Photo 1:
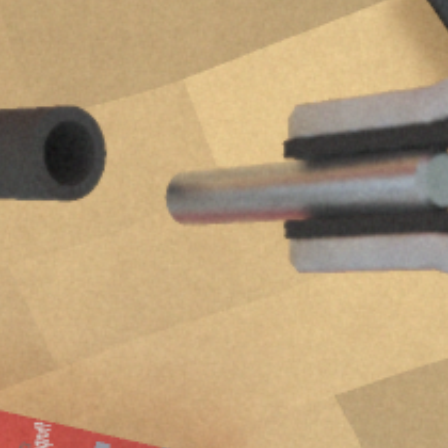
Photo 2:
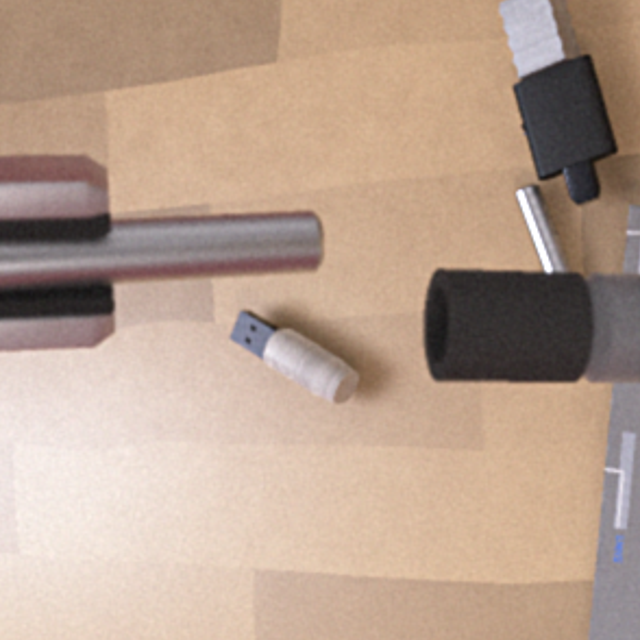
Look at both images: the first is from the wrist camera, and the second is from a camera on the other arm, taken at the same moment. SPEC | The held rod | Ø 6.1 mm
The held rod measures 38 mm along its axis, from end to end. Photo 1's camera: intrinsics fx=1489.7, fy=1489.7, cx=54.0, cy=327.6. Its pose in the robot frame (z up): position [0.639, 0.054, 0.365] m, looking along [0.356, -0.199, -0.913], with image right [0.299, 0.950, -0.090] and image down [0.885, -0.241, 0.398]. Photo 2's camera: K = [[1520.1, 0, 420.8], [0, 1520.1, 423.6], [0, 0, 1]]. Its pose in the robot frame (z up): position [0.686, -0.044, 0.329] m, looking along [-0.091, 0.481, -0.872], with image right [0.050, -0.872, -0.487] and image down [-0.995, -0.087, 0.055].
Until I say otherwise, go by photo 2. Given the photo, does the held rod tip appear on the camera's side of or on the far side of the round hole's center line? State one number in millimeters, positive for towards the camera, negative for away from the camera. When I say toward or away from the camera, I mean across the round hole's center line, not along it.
-5.1

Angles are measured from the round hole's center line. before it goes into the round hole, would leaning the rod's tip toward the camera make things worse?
no

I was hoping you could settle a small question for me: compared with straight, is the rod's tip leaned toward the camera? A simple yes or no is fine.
No

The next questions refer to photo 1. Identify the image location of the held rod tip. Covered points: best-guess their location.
(183, 198)

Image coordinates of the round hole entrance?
(69, 153)

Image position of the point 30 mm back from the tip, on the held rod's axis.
(379, 184)

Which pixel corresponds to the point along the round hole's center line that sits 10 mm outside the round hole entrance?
(126, 152)

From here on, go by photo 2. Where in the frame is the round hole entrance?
(437, 325)

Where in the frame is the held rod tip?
(318, 241)

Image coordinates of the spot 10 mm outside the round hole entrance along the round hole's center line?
(336, 323)

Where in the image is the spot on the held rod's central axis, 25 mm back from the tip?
(56, 254)

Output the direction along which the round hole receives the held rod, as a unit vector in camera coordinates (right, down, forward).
[0.97, 0.00, 0.26]

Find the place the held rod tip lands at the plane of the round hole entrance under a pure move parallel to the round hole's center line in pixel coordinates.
(426, 244)

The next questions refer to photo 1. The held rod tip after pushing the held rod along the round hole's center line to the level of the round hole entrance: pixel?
(121, 197)

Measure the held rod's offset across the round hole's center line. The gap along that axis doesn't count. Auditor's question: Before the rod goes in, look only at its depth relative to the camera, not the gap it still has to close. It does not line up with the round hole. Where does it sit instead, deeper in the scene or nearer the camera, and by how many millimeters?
Deeper in the scene, 7.8 mm

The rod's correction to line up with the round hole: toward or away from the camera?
Toward

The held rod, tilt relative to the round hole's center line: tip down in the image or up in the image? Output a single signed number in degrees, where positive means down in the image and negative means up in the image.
3

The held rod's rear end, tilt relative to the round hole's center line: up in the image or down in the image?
up
